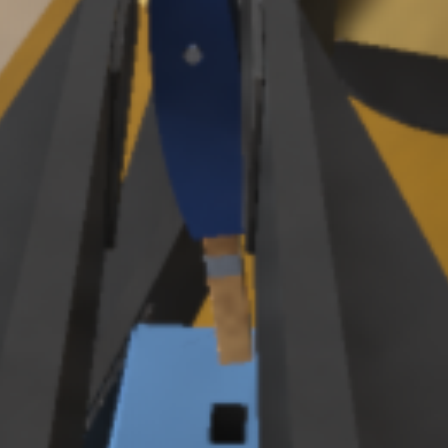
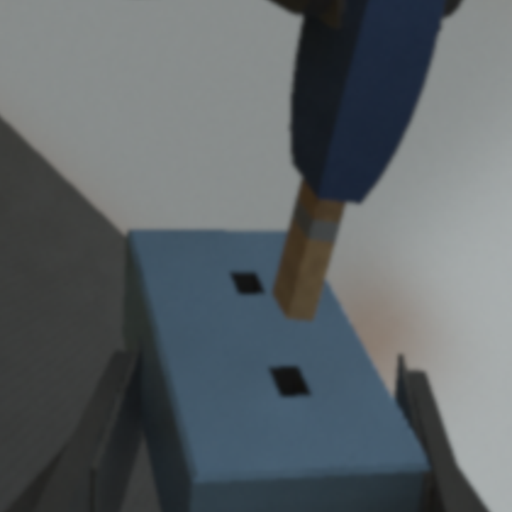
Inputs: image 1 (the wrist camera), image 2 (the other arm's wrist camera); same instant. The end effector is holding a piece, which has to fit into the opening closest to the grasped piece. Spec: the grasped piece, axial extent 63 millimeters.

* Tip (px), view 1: x=236, y=346
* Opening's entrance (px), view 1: x=228, y=423
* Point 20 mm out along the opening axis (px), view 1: x=234, y=237
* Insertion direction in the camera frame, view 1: [-0.03, 0.96, 0.27]
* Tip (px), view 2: x=292, y=307
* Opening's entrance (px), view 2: x=289, y=381
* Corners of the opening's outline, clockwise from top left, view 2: x=267, y=366, x=298, y=365, x=312, y=396, x=280, y=397
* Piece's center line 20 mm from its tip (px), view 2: x=339, y=129
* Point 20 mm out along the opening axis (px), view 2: x=309, y=212
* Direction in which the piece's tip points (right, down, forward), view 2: [-0.25, 0.87, 0.43]
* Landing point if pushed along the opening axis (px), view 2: x=283, y=378
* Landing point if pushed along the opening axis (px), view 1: x=233, y=427
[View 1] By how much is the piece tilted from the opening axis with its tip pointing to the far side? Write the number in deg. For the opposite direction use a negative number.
0
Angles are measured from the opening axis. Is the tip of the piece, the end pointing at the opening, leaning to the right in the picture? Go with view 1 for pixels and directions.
Yes
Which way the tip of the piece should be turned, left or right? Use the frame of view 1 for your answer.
It should be turned to the left.
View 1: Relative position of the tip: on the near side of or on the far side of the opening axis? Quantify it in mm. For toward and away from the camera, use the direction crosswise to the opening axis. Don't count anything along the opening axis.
Near side, 0.5 mm
